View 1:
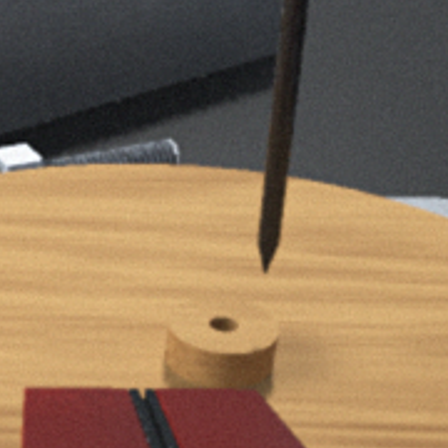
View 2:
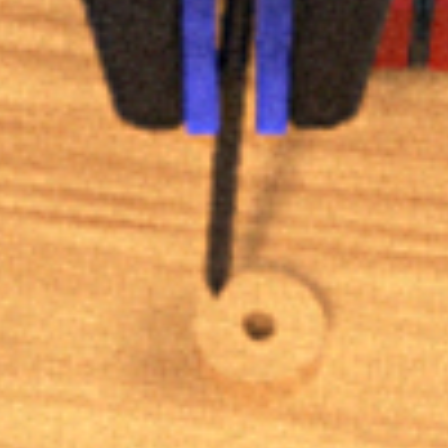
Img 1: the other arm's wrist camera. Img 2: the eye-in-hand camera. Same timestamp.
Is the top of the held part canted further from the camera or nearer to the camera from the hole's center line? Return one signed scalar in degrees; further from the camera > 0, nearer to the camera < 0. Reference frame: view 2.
0

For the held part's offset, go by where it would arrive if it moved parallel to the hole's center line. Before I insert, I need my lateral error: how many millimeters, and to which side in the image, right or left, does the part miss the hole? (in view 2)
4.3 mm, left

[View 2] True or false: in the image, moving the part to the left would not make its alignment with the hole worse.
False
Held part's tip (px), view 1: (265, 272)
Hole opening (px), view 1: (223, 324)
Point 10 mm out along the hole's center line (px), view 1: (234, 249)
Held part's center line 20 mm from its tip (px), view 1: (284, 106)
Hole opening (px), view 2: (258, 325)
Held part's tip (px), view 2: (215, 298)
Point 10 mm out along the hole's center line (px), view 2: (260, 271)
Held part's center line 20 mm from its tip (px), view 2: (224, 176)
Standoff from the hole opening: 6.4 mm
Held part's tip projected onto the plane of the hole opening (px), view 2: (216, 332)
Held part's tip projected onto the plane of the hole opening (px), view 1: (257, 319)
